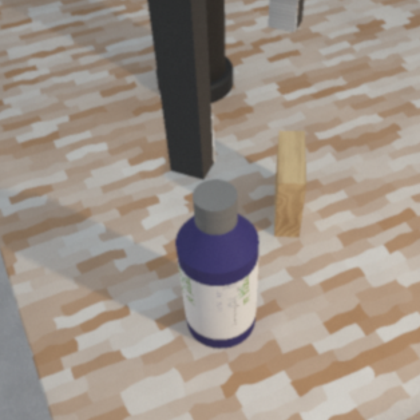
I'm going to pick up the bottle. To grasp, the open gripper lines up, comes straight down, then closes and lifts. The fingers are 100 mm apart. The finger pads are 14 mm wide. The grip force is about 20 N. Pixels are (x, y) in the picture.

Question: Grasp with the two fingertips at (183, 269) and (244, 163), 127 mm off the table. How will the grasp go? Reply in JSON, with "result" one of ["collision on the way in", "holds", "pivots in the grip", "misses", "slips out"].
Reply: {"result": "holds"}
